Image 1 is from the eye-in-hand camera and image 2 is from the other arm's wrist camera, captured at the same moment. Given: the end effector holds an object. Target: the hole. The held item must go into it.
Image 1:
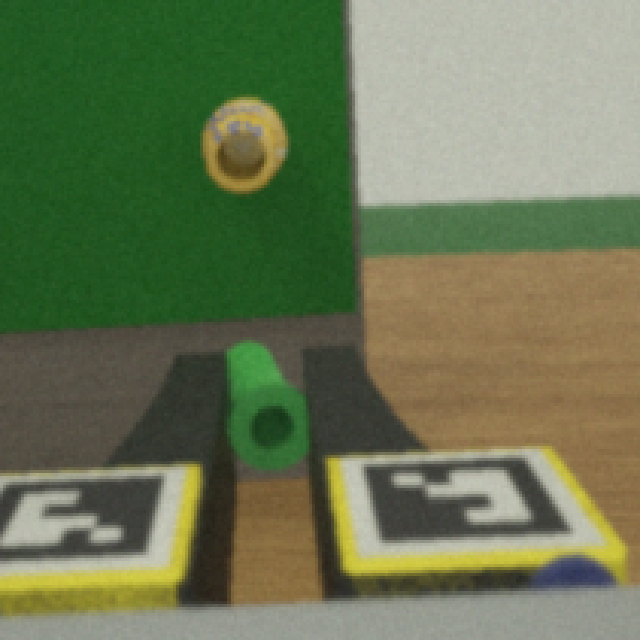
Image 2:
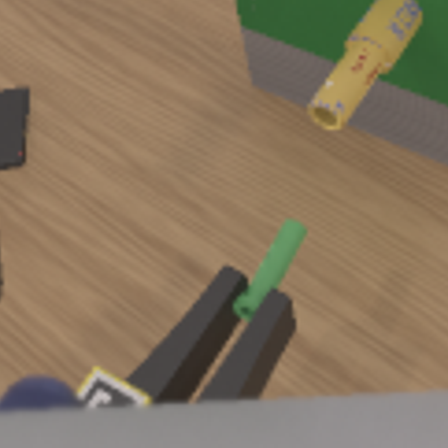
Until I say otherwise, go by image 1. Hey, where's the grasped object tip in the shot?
(247, 367)
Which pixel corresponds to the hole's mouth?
(241, 157)
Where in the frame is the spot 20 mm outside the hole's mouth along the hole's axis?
(238, 171)
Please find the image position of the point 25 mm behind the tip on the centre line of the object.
(268, 418)
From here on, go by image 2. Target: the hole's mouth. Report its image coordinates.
(325, 117)
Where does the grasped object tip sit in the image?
(295, 227)
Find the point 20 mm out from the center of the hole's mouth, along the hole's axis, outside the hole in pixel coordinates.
(287, 171)
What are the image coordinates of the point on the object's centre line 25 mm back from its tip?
(255, 301)
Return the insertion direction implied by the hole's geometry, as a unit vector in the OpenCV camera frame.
[0.49, -0.64, 0.59]
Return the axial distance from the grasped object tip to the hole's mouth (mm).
20.3 mm
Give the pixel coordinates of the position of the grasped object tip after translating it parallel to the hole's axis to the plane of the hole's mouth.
(330, 174)
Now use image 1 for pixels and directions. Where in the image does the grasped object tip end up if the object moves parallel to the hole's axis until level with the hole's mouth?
(249, 328)
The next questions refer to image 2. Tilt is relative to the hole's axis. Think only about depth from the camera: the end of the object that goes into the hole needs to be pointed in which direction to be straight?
Toward the camera
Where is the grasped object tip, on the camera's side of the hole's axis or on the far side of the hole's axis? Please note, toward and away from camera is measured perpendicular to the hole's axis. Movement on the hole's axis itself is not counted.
far side
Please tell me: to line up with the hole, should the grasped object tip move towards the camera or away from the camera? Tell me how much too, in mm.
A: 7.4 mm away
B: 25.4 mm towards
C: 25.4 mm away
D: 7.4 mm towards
B
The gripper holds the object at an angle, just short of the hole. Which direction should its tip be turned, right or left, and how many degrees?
Right, 5 degrees
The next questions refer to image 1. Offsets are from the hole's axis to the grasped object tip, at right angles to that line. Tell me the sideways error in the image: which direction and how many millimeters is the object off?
Right, 1.3 mm
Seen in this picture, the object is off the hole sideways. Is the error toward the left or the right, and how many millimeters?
Toward the right, 1.3 mm
